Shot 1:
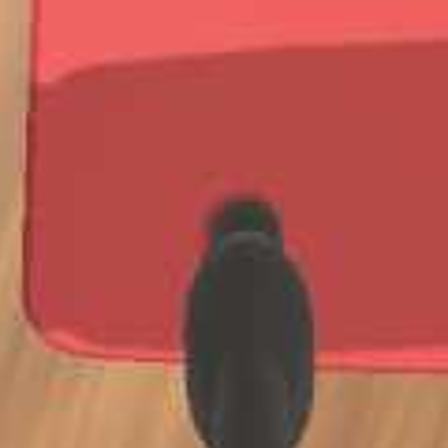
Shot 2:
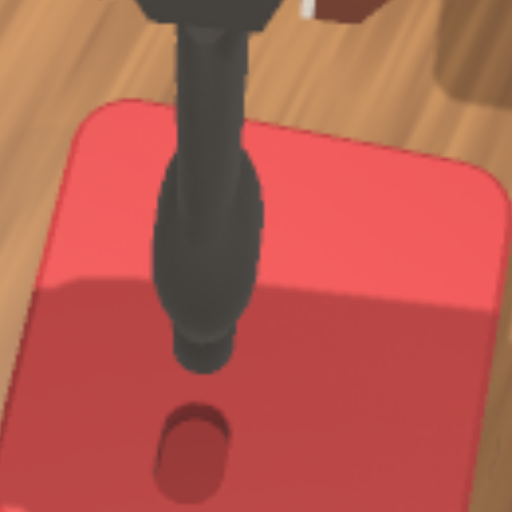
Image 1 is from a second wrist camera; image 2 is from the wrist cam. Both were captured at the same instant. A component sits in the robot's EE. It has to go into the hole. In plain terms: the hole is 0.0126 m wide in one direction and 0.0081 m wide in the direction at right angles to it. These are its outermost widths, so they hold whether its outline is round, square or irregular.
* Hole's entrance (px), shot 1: (240, 248)
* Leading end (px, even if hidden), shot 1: (246, 253)
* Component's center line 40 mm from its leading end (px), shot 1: (251, 427)
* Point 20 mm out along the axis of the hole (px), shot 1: (241, 312)
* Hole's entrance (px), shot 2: (192, 451)
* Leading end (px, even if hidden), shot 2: (205, 327)
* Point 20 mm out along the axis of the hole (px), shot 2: (191, 400)
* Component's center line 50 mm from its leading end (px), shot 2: (210, 116)
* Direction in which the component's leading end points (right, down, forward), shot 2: [-0.09, 0.29, 0.95]
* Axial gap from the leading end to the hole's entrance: 23 mm
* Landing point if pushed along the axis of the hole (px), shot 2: (204, 395)
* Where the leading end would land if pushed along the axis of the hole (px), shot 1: (244, 184)

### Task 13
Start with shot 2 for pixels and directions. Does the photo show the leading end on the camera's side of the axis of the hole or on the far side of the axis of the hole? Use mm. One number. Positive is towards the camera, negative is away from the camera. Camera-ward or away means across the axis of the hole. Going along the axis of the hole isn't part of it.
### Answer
-7

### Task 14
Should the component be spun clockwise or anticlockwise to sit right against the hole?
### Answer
clockwise

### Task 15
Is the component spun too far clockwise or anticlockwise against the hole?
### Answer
anticlockwise

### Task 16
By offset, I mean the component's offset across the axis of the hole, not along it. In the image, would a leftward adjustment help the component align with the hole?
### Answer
Yes

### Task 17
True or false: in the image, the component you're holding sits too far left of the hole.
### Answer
False

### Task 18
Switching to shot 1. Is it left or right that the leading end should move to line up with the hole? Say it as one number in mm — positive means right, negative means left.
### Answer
-1
